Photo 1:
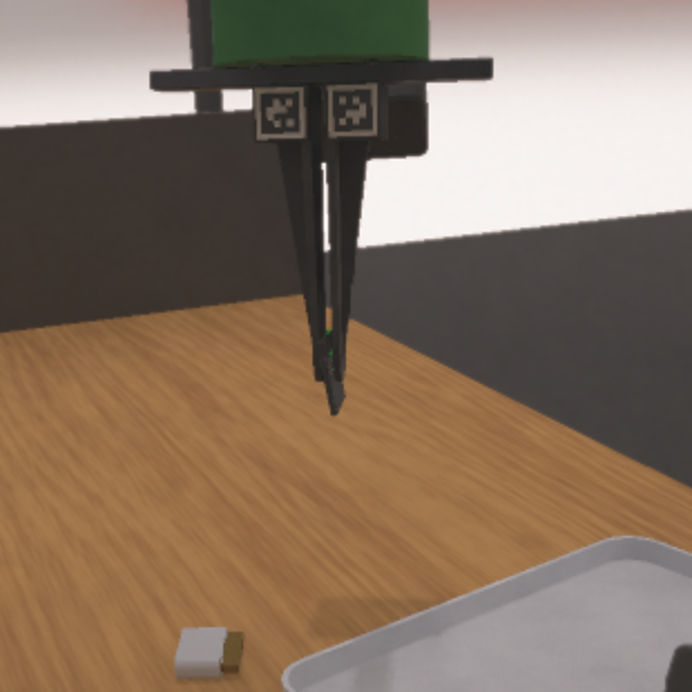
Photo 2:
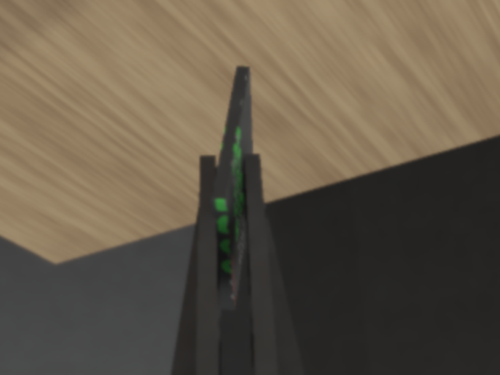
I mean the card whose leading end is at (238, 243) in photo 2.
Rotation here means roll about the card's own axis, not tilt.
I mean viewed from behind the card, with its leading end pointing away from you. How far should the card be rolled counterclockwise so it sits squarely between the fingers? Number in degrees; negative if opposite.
10

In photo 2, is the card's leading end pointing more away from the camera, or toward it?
Away

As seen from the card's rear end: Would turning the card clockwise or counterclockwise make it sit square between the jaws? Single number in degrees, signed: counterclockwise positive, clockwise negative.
10
